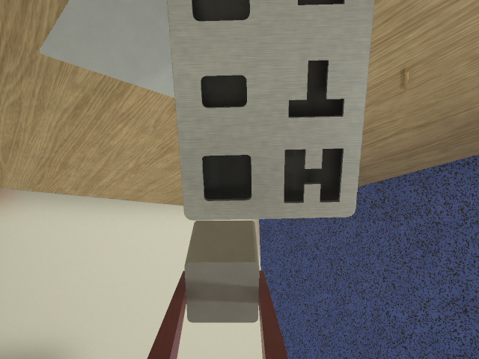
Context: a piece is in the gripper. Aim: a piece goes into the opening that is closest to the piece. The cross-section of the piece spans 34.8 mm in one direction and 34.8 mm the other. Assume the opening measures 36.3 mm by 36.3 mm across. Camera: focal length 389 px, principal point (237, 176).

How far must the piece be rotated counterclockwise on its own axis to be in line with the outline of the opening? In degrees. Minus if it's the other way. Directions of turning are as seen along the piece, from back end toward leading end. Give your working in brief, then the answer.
Across its leading end, its midline runs from (194, 247) to (255, 247)
Matched to the opening, that would run from (194, 248) to (255, 246)
So it's rolled about 1° clockwise
=> 1
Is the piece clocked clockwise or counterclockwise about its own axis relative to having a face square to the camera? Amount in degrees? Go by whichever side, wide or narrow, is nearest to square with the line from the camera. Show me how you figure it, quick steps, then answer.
Across its leading end, its midline runs from (194, 247) to (255, 247)
Square to the camera, that would run from (194, 245) to (254, 248)
So it's rolled about 3° counterclockwise
=> Counterclockwise, 3 degrees
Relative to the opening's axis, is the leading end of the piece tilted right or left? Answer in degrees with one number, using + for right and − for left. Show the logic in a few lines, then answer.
Leading end at (224, 247)
30 mm back along its center line: (223, 278)
If it were straight, that would be at (223, 278)
The difference has a component of 0.0 px right
At about 1.98 px/mm, that's 0.0 / 1.98 = 0.0 mm
Its back end leans asin(0.0 / 30) = 0° that way
=> 0
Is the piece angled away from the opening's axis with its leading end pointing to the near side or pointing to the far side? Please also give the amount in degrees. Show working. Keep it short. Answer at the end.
Leading end at (224, 247)
30 mm back along its center line: (223, 278)
If it were straight, that would be at (223, 278)
The difference has a component of 0.0 px to the near side
At about 1.66 px/mm, that's 0.0 / 1.66 = 0.0 mm
Its back end leans asin(0.0 / 30) = 0° that way
=> 0 degrees
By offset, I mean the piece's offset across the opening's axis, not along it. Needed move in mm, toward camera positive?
13.4 mm
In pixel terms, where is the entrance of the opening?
(227, 178)
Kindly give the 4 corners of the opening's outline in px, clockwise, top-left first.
(201, 155), (251, 154), (251, 200), (204, 201)
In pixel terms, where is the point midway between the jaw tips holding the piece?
(223, 275)
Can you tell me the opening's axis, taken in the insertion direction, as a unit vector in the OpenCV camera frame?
[0.00, -0.35, 0.93]
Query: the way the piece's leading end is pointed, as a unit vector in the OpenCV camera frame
[0.00, -0.35, 0.93]
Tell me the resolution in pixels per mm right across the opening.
1.3
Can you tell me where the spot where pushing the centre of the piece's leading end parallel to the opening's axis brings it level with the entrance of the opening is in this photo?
(227, 195)
